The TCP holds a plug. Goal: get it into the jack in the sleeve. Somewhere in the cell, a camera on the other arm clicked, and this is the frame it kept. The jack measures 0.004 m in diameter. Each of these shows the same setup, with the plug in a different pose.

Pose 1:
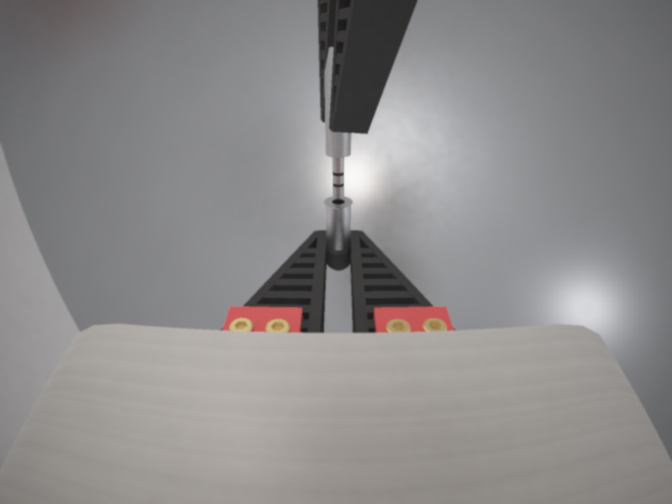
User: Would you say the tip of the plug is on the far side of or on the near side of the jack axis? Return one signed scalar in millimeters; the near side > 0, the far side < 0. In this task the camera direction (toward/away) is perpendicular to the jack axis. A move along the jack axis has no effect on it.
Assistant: 0.0
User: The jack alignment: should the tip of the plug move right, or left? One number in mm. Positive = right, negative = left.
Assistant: 0.0
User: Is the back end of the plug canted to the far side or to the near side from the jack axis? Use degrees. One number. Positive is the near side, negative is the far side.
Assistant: 0.0
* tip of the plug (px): [338, 197]
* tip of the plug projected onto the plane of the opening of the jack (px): [338, 201]
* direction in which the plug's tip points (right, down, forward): [0.00, 0.85, 0.53]

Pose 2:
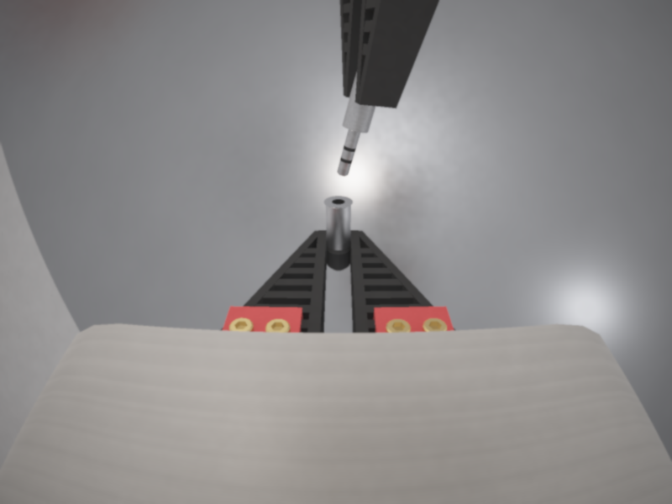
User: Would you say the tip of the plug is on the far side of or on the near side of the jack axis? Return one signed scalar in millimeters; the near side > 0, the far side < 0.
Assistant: 4.2
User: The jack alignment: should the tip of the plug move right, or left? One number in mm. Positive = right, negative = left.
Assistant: -1.1
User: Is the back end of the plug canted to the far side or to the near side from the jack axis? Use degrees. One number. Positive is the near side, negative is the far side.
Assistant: -0.5
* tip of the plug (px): [342, 174]
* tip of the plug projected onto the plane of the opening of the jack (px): [342, 207]
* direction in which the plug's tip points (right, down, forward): [-0.25, 0.83, 0.51]

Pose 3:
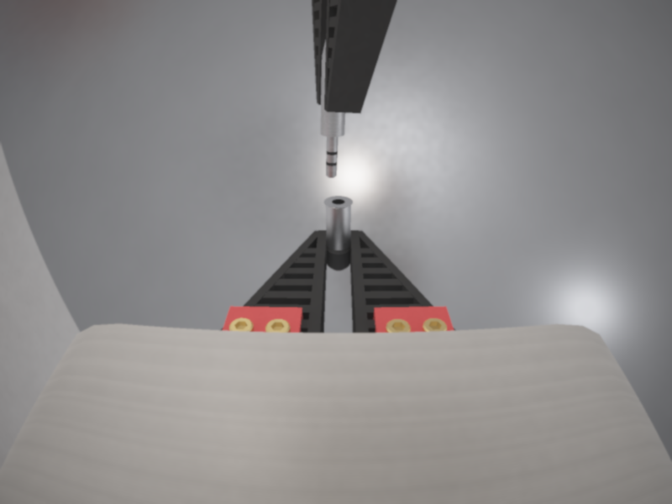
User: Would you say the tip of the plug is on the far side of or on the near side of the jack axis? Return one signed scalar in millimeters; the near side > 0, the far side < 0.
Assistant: -7.5
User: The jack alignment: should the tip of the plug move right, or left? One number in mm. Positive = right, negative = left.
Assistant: 2.2
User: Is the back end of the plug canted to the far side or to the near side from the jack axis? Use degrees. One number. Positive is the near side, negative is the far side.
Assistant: -0.5
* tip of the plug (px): [331, 176]
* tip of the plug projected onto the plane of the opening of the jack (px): [331, 192]
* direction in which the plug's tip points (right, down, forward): [-0.03, 0.85, 0.52]

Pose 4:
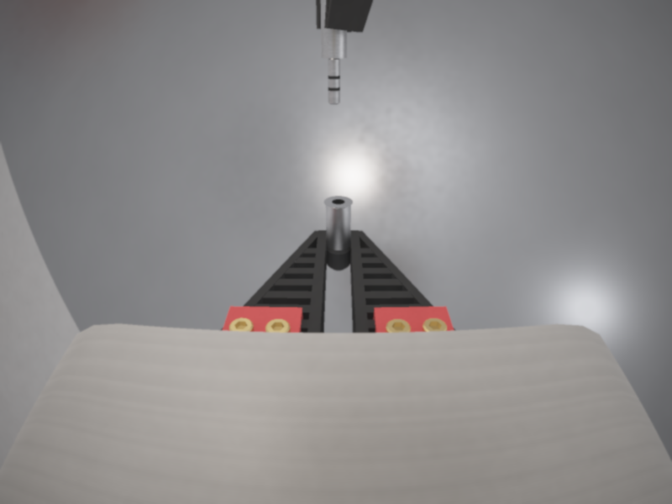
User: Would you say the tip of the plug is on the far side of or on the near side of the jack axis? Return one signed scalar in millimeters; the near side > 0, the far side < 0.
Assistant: -8.0
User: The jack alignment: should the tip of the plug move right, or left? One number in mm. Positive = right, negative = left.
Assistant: 1.2
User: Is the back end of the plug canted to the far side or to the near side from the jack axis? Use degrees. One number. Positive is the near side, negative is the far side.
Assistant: 0.0
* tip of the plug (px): [334, 104]
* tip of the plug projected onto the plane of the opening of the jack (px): [334, 191]
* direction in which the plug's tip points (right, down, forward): [0.00, 0.85, 0.53]

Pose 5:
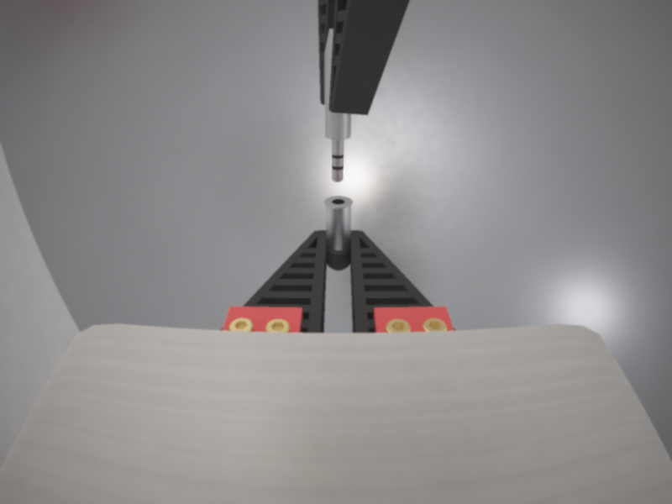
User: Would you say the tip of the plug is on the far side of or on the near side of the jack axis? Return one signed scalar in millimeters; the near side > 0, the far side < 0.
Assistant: -1.1
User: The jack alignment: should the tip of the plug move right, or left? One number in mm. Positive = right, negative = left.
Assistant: 0.2
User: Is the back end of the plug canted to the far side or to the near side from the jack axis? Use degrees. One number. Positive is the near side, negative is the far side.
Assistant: 1.1
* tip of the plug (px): [337, 180]
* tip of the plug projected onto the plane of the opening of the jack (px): [337, 200]
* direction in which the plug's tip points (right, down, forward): [-0.01, 0.84, 0.55]

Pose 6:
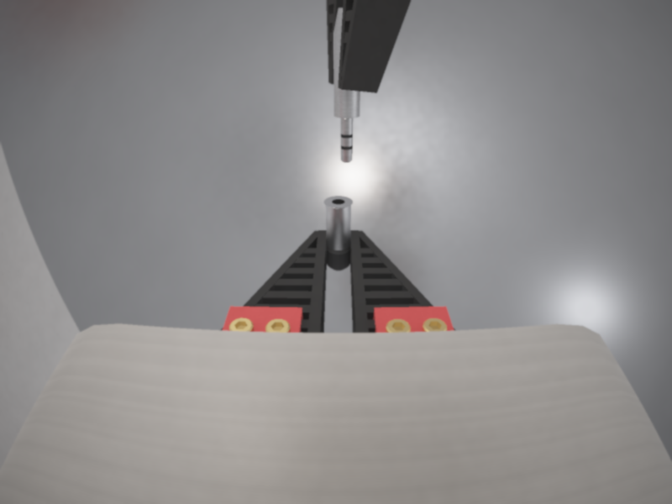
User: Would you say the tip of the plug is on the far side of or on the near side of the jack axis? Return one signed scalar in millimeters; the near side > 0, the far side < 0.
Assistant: -2.0
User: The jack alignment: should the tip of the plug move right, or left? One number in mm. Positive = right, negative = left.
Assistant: -2.4
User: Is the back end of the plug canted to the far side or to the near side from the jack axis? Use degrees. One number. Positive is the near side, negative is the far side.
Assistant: 0.0
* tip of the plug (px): [346, 161]
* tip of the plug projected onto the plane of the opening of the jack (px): [346, 199]
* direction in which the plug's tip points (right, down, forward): [0.00, 0.85, 0.53]

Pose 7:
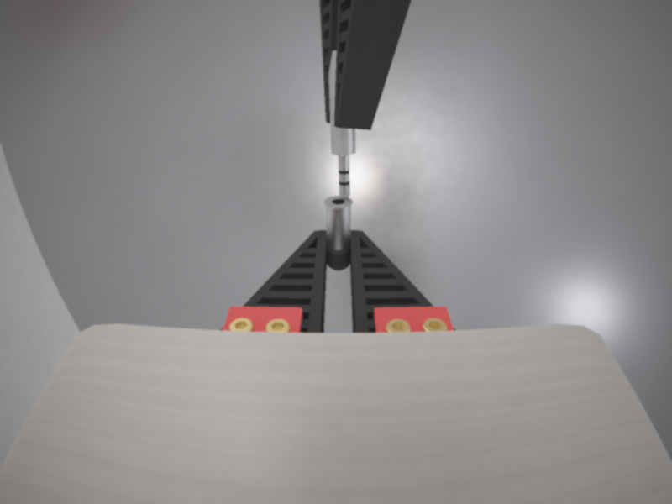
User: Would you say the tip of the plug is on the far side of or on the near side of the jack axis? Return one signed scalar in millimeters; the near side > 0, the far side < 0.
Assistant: -3.1
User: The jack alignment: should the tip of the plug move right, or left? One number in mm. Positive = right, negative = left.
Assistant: -1.9
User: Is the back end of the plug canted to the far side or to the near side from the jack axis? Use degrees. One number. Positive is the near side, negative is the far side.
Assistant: -6.6
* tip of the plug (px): [344, 196]
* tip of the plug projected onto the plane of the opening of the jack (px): [344, 197]
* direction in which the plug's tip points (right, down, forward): [0.03, 0.90, 0.43]

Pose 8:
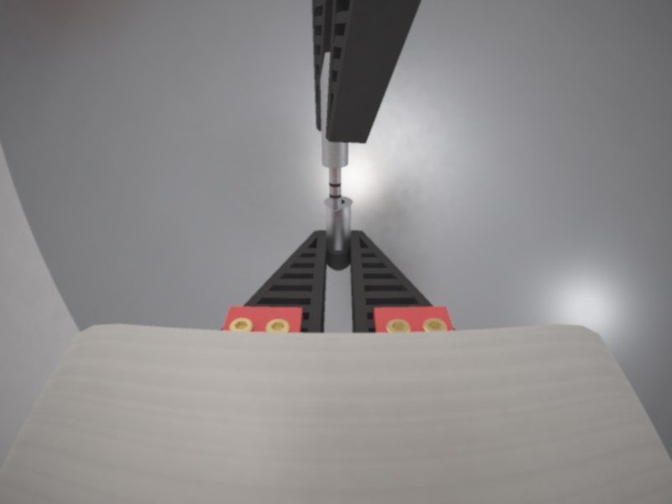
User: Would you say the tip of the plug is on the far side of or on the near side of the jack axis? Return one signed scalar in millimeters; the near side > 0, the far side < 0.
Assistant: 5.4
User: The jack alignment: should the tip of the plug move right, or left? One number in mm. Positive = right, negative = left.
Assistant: 0.9
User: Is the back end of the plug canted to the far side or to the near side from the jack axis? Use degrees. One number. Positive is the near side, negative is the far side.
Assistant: 0.0
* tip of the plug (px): [335, 209]
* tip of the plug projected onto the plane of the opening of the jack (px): [335, 209]
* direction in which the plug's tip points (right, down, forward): [0.00, 0.85, 0.53]
